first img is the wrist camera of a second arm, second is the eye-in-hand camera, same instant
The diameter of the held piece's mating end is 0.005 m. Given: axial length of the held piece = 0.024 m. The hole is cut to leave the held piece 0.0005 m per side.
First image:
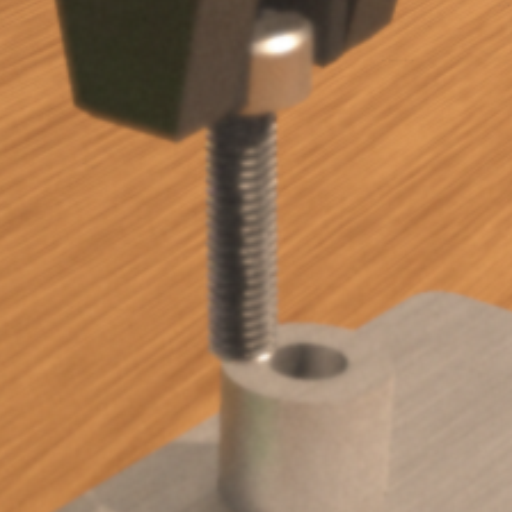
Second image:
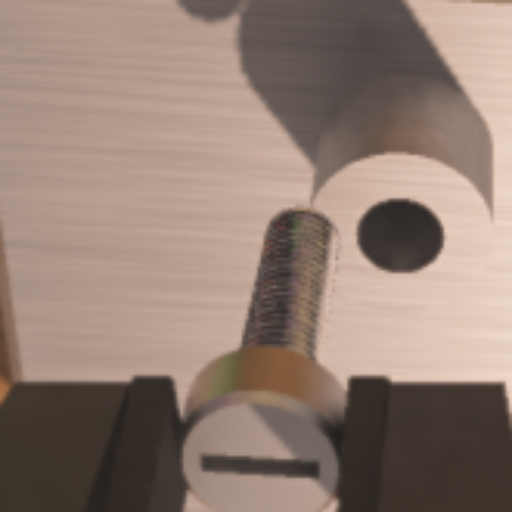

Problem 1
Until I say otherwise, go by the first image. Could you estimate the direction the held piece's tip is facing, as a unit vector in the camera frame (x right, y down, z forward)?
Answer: [0.04, 0.88, 0.47]

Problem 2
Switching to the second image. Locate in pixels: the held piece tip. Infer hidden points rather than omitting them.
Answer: (303, 238)

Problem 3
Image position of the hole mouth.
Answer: (400, 236)

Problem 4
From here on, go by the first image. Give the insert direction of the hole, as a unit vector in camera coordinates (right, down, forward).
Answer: [0.01, 0.88, 0.48]

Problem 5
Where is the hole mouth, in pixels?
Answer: (307, 361)

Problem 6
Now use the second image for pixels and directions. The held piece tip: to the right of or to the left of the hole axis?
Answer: left

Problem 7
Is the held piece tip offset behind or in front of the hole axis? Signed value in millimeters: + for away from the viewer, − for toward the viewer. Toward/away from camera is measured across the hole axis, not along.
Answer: -0.9

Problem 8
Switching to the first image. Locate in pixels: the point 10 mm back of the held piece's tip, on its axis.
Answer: (241, 219)

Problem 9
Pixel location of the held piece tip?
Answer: (242, 350)

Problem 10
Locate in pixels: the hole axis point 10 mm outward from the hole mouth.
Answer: (314, 236)

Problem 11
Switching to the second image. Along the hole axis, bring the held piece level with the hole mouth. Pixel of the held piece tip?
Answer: (306, 213)

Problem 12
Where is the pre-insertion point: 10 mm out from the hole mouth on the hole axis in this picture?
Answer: (394, 323)

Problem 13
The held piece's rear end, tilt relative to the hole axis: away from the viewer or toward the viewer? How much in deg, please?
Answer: toward, 2 degrees

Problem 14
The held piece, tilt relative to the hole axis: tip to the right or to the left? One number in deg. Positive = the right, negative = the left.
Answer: 1

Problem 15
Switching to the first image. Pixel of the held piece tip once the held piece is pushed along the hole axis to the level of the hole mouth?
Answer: (241, 386)

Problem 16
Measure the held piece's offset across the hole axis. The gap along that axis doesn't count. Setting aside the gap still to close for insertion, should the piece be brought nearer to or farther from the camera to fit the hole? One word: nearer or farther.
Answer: farther

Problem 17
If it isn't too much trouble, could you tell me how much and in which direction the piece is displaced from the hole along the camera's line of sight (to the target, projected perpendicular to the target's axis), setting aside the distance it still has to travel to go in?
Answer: 4.4 mm toward the camera
